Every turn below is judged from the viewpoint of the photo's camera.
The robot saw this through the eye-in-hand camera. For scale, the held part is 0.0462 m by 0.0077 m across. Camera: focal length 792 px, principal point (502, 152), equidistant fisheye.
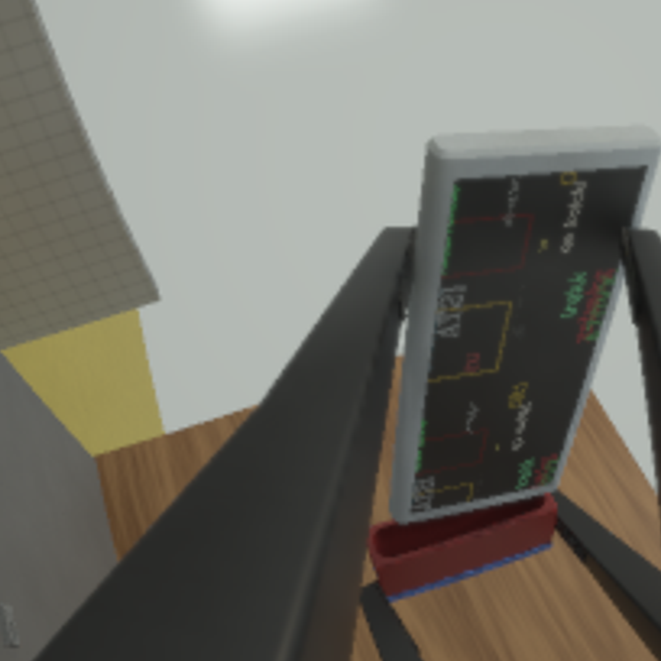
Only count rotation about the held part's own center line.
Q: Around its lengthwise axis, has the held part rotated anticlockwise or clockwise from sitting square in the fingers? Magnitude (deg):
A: 23° anticlockwise
